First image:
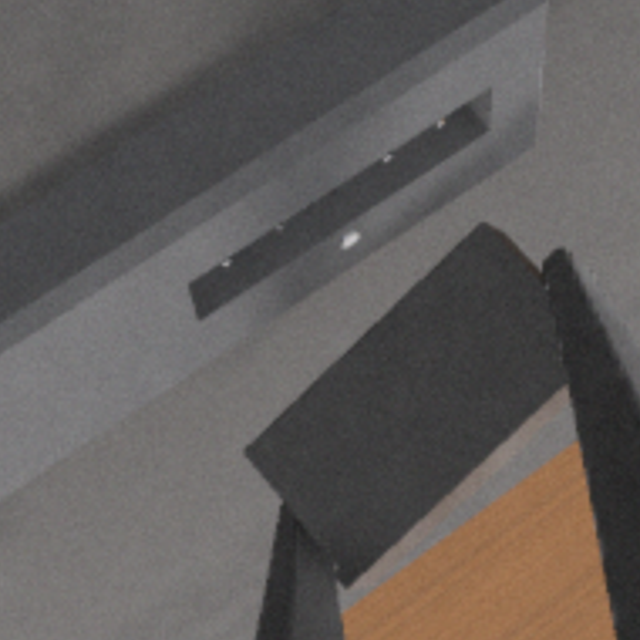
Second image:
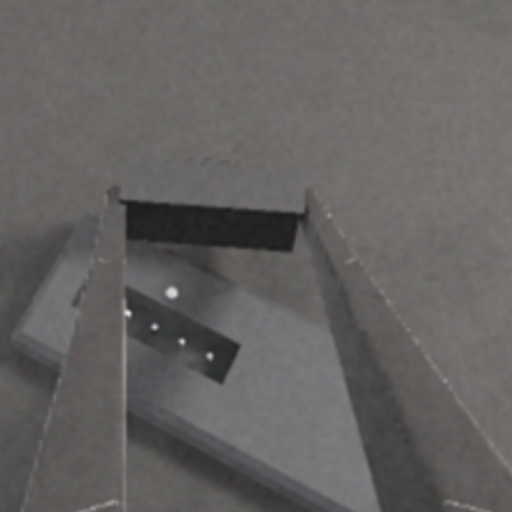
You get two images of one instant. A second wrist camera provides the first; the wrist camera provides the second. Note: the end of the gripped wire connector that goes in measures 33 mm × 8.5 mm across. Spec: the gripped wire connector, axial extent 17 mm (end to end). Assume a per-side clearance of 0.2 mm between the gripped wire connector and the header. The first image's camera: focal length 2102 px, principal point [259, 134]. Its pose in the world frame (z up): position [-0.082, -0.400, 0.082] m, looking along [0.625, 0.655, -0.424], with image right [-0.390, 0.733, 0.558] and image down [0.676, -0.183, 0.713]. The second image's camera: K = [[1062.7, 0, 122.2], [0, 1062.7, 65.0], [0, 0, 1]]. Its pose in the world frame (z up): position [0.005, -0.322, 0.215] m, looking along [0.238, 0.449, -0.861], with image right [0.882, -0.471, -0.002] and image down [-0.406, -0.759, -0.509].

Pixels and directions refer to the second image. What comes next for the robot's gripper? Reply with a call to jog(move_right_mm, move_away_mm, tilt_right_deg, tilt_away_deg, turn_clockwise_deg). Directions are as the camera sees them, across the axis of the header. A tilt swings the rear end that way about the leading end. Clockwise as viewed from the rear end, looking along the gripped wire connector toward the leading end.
jog(-8.1, -19.8, 3, -6, 22)
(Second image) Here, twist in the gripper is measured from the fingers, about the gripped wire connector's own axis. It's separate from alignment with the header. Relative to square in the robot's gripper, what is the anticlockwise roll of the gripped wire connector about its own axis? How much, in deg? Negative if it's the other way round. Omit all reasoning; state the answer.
-6
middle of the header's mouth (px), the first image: [344, 204]
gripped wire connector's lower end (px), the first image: [372, 339]
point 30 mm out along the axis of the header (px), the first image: [546, 460]
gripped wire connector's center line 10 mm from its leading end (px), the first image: [438, 414]
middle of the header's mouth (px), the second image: [155, 324]
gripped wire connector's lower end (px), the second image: [210, 227]
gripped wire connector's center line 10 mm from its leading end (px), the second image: [211, 203]
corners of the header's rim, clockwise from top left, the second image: [91, 267], [241, 344], [222, 385], [70, 305]
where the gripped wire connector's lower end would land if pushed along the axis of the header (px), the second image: [208, 236]
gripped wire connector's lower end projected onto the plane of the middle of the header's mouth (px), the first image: [344, 302]
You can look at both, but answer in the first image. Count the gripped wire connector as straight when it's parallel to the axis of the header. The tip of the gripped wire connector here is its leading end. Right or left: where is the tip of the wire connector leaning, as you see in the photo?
left
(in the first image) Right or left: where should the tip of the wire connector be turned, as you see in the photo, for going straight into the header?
right
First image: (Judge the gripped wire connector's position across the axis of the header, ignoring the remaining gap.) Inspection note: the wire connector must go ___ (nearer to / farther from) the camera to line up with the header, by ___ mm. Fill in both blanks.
Nearer to, 21 mm
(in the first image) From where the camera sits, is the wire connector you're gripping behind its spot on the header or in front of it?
Behind
